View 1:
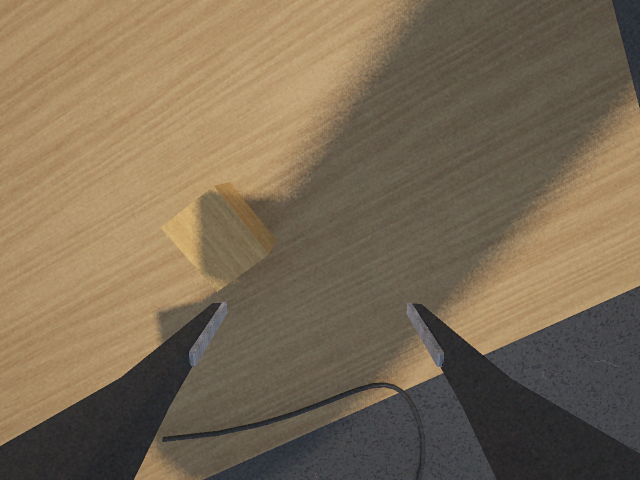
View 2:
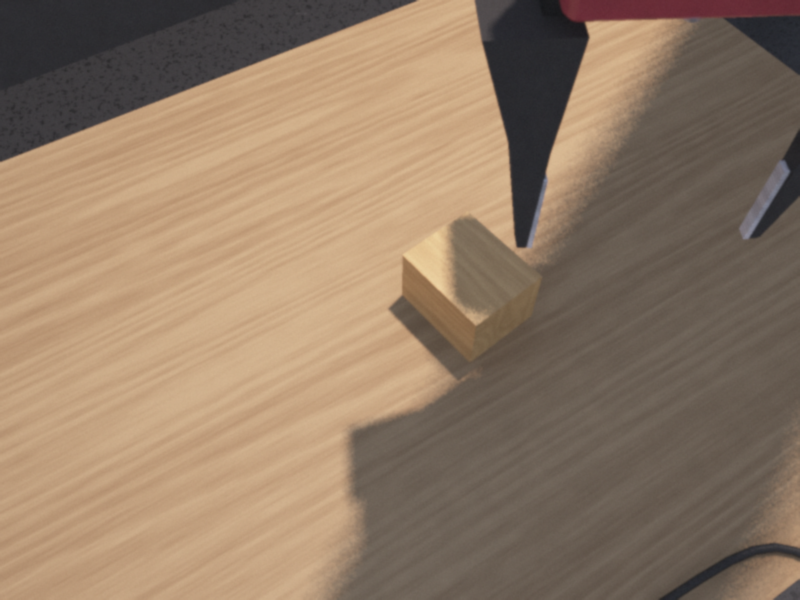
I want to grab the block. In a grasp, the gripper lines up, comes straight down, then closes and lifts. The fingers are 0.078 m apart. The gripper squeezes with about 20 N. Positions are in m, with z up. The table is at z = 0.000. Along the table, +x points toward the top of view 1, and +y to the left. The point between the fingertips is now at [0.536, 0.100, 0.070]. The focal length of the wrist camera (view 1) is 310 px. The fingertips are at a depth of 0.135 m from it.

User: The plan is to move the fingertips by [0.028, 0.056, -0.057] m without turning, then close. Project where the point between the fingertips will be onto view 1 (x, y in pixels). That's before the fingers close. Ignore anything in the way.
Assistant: [222, 220]

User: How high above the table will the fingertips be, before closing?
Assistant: 0.013 m

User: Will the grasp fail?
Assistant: No.
